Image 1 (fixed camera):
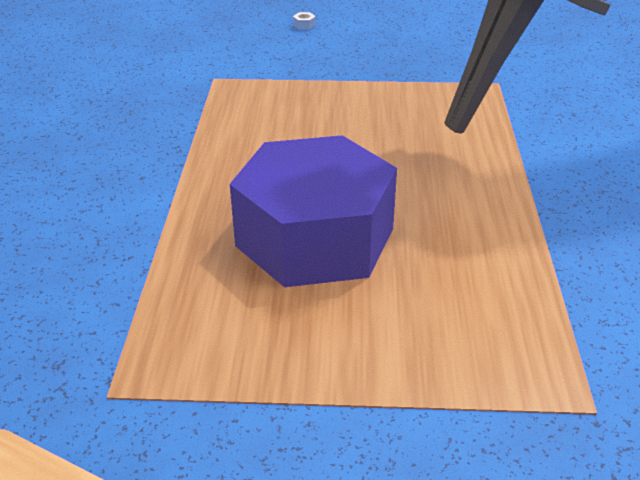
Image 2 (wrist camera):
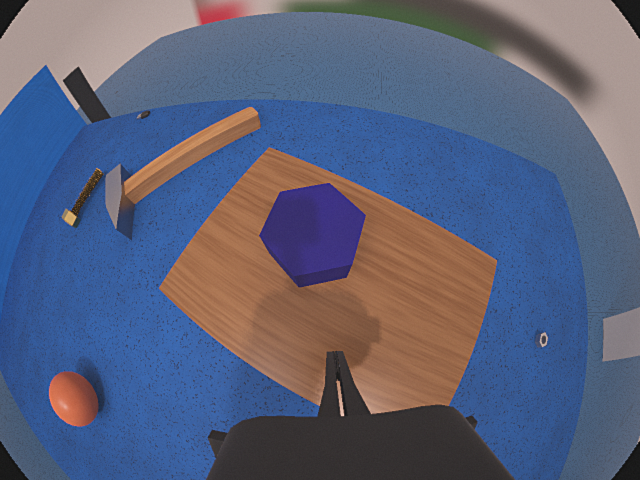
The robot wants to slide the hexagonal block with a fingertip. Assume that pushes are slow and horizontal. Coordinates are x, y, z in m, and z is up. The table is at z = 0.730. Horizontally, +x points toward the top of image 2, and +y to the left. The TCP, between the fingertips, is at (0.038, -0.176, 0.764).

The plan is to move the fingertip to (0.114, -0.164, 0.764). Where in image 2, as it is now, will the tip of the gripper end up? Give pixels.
(317, 254)

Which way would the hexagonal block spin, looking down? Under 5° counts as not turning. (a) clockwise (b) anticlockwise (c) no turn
c
